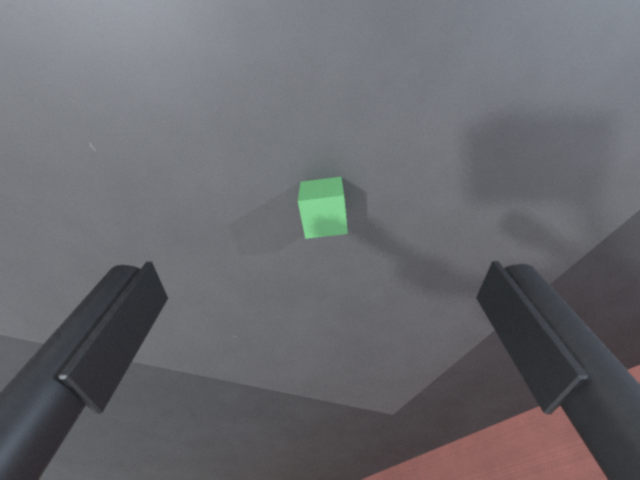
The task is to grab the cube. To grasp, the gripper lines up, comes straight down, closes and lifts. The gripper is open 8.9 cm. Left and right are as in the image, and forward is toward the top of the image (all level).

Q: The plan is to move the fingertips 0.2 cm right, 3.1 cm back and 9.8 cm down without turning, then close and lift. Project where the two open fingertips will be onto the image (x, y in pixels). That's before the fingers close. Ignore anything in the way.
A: [251, 207] and [396, 206]

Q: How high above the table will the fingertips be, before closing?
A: 0.7 cm

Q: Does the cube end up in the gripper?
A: Yes.

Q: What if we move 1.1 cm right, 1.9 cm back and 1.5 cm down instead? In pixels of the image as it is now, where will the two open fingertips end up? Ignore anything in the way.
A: [228, 290] and [476, 289]

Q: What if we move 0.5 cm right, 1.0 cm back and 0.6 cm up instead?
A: [182, 319] and [500, 319]

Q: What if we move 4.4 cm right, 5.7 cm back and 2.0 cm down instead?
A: [320, 341] and [519, 341]

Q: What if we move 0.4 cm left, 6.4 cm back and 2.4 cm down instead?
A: [218, 344] and [407, 344]

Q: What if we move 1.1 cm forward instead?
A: [147, 248] and [497, 247]
